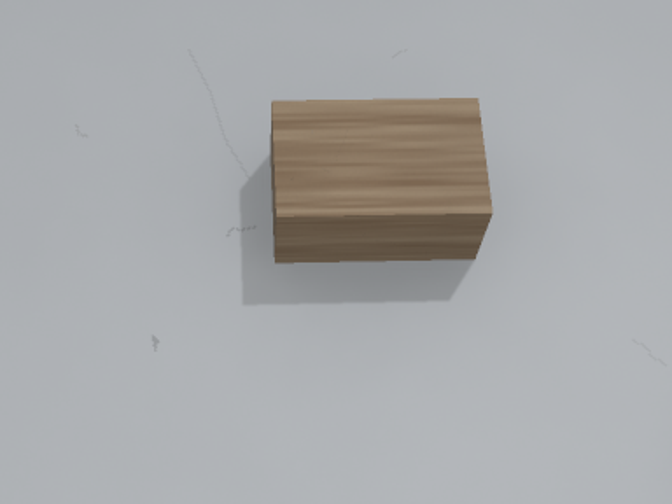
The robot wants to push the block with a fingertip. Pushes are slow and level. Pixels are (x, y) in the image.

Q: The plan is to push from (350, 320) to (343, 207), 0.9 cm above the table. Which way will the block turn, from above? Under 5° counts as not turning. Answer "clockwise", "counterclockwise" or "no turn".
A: clockwise
